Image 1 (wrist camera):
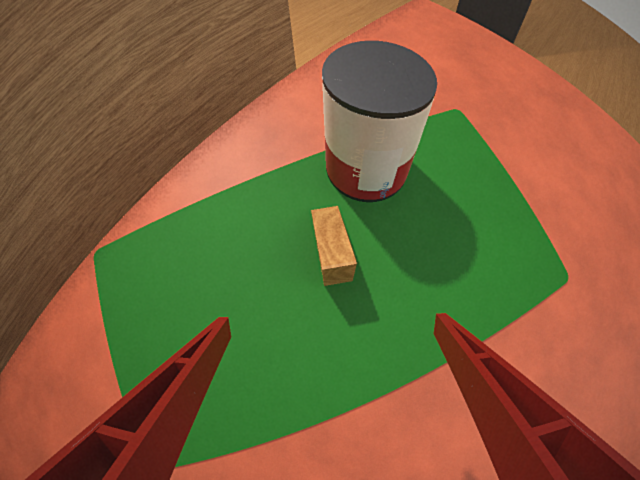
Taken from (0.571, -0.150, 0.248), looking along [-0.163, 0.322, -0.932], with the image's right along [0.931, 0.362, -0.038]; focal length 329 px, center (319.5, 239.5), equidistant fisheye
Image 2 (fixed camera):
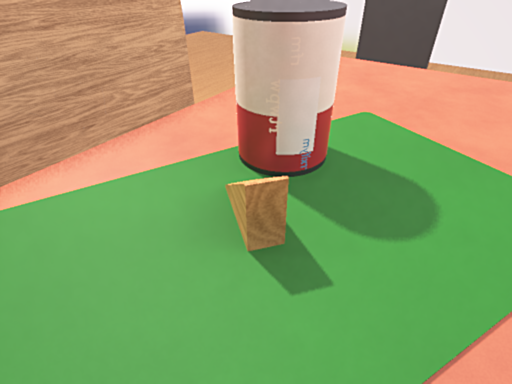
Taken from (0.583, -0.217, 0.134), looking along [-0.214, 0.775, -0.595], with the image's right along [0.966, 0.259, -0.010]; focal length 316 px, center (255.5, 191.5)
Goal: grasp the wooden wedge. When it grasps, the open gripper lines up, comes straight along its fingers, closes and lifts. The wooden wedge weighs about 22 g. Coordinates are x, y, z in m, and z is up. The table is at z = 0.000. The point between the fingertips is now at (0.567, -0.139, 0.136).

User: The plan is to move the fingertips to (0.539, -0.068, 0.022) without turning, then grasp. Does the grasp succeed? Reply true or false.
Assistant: true

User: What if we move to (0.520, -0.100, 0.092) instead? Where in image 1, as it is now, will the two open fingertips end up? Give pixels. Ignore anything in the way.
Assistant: (209, 233) and (342, 230)

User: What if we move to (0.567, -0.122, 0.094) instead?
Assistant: (270, 302) and (418, 299)
